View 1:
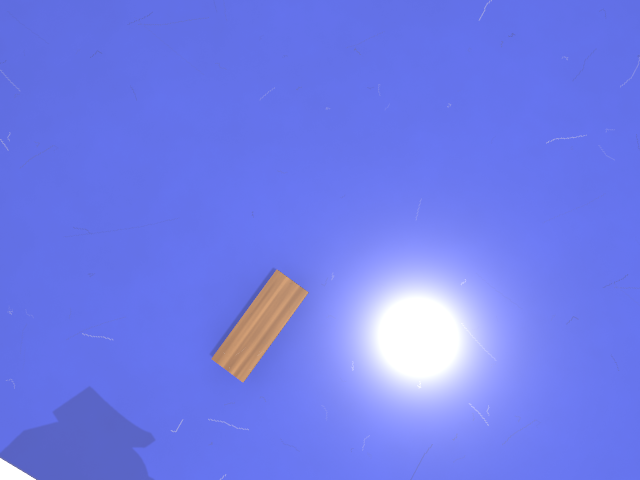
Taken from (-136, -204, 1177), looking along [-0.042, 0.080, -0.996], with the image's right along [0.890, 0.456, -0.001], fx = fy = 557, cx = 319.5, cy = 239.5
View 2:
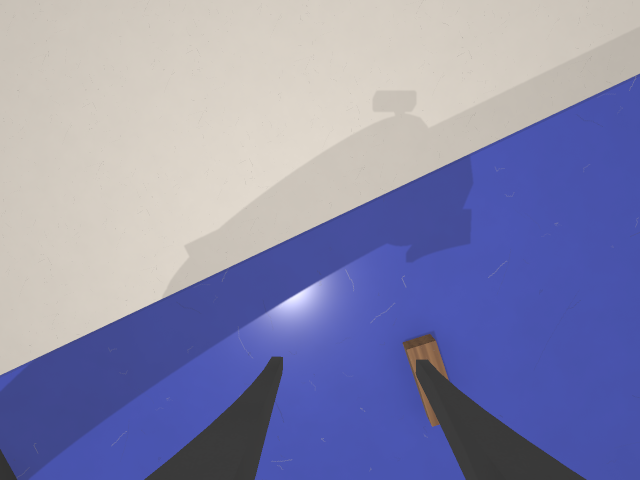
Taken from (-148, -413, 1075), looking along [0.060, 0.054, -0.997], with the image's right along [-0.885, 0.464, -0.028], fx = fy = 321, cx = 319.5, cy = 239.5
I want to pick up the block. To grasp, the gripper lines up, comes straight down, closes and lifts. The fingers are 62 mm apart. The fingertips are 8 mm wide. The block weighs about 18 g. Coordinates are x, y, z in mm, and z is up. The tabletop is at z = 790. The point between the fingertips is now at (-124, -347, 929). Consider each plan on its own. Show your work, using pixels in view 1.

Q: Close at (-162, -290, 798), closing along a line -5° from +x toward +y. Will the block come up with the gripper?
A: Open fingertips: (187, 362) and (265, 412)
Their height above the table: 8 mm
Way in: clear.
Between the pads: nothing. They close 6 mm to the side of it.
Answer: No.

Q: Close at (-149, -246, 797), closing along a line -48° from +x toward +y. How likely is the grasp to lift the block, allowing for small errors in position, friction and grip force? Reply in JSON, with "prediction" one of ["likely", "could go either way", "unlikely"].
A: Open fingertips: (263, 292) and (286, 382)
Their height above the table: 7 mm
Way in: a finger hits the block at (259, 293).
Answer: {"prediction": "unlikely"}

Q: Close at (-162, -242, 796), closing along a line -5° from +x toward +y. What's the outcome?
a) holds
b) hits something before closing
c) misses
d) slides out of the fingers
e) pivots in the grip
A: Open fingertips: (221, 298) and (298, 347)
Their height above the table: 6 mm
Way in: clear.
The fingers overlap it by 10 mm from their tips.
Width at the pads: 26 mm
Once gripped, the pads press on it head-on.
Weight: about 18 g
Center of mass: (261, 324), 1 mm horizontally from the middle of where it's gripped
The pads can hold that.
Answer: a

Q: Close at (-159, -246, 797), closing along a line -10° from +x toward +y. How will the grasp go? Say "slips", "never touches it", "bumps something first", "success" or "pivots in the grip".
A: Open fingertips: (225, 301) and (298, 358)
Their height above the table: 7 mm
Way in: clear.
The fingers overlap it by 9 mm from their tips.
Width at the pads: 25 mm
Once gripped, the pads press on it head-on.
Weight: about 18 g
Center of mass: (261, 324), 3 mm horizontally from the middle of where it's gripped
The pads can hold that.
Answer: success

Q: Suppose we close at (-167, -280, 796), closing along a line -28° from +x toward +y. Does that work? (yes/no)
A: Open fingertips: (201, 332) and (253, 409)
Their height above the table: 6 mm
Way in: clear.
The fingers overlap it by 10 mm from their tips.
They meet a corner or a slope.
That's too steep for friction to hold.
Answer: no
